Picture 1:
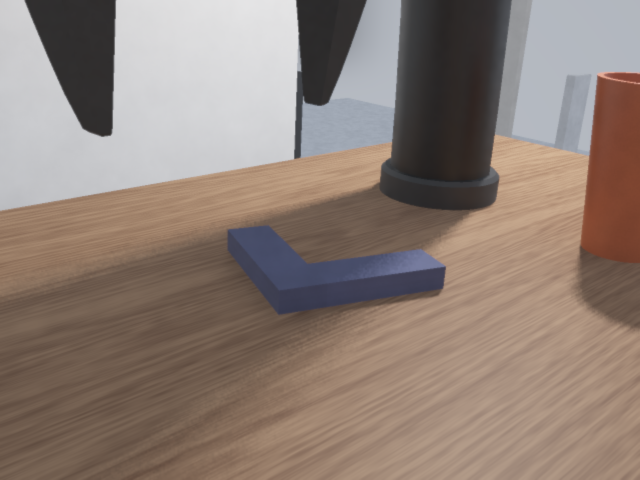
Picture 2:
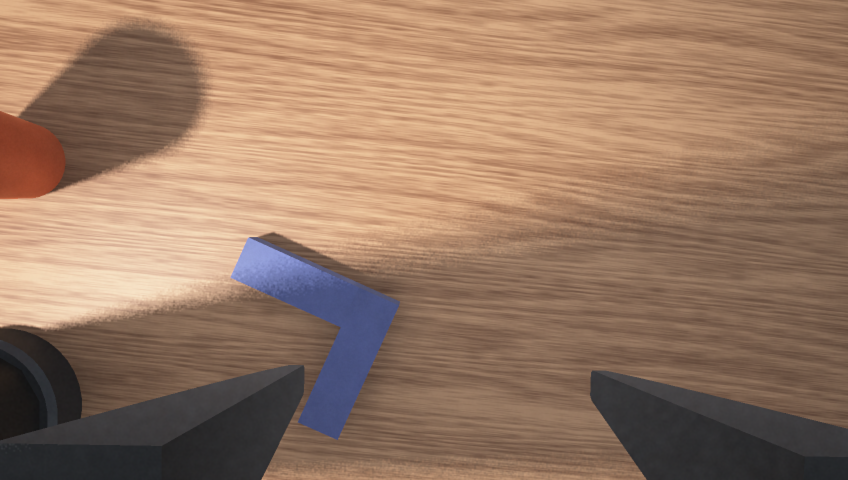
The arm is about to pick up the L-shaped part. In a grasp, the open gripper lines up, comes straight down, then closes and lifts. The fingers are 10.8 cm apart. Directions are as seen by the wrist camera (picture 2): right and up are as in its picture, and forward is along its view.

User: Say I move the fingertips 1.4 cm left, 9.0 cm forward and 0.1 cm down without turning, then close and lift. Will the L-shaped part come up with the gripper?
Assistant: Yes.
